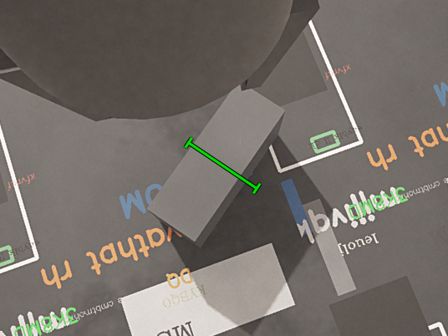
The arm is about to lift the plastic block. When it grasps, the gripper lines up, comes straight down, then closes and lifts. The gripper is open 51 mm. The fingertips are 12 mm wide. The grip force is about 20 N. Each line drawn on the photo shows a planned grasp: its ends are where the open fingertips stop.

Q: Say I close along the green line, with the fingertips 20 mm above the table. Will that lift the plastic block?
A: Yes
